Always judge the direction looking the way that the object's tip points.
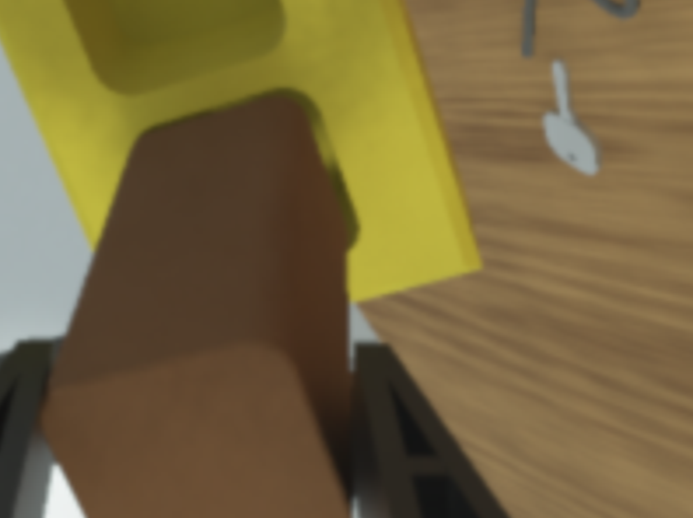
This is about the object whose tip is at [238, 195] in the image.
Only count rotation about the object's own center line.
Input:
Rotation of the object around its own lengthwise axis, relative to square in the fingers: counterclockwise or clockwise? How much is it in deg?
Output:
Counterclockwise, 20.5°
